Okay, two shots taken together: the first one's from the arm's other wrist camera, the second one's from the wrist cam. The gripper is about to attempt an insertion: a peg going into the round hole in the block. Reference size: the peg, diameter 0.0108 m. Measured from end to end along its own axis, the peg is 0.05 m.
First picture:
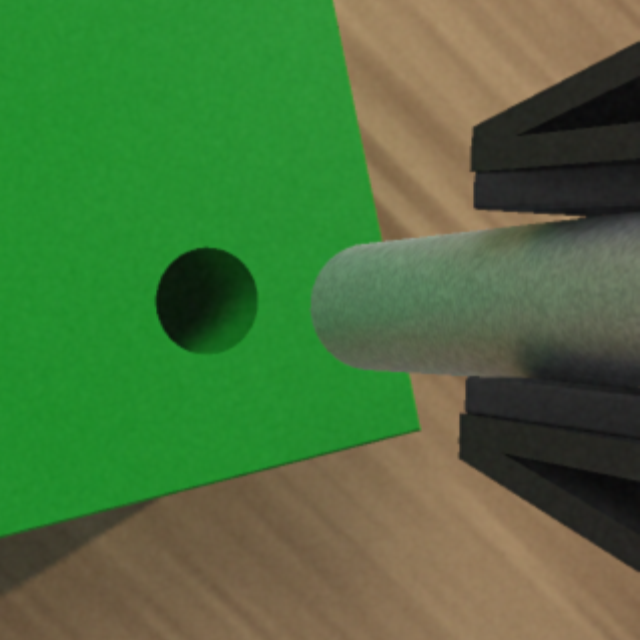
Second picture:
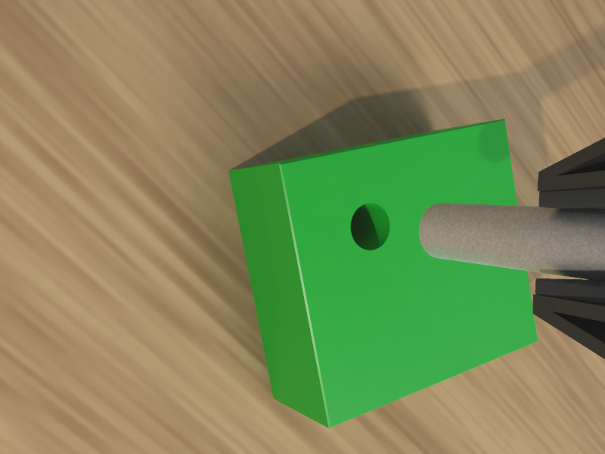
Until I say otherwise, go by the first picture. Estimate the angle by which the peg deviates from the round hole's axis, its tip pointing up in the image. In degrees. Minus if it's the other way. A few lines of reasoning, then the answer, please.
Tip at x=366, y=306
30 mm back along its center line: x=553, y=301
If it were straight, that would be at x=569, y=320
The difference has a component of 17.2 px up in the image
At about 14.87 px/mm, that's 17.2 / 14.87 = 1.2 mm
Its tail end leans asin(1.2 / 30) = 2° that way, so its tip points down in the image
=> -2

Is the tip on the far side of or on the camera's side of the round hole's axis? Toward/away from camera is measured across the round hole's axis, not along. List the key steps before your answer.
The first picture: tip at x=366, y=306, round hole at x=207, y=301
The second picture: tip at x=437, y=230, round hole at x=370, y=226
Let g be the gap along the axis, d the offset away from the first picture's camera, and s the offset downward in the first picture
s ≈ -0.5 mm
In the first picture it looks 13.4 mm out along the axis: 0.35 g + 0.94 d = 13.4
In the second picture it looks 12.9 mm out along the axis: 0.56 g - 0.83 d + 0.04 s = 12.9
Solving: g = 28.5 mm, d = 3.7 mm
=> far side

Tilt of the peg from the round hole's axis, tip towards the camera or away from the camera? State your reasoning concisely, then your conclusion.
If it were straight, the peg would be seen about 26° from end-on
It's seen about 24° from end-on
Its tail end leans 26 - 24 = 2° towards the camera, so its tip points away from the camera
=> away

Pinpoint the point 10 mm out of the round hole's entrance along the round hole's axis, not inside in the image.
x=244, y=303

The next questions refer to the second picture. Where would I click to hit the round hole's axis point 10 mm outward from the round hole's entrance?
x=396, y=227

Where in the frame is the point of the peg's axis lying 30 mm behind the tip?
x=566, y=241

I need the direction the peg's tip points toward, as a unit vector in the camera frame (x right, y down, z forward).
[-0.51, -0.06, 0.86]

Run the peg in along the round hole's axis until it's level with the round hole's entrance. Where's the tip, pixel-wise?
x=357, y=227

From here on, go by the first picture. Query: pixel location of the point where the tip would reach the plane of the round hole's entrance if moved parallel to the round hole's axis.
x=240, y=298

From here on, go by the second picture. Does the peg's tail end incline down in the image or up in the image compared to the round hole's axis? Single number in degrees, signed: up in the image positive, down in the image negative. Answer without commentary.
-2

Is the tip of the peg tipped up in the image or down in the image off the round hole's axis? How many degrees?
up, 2°
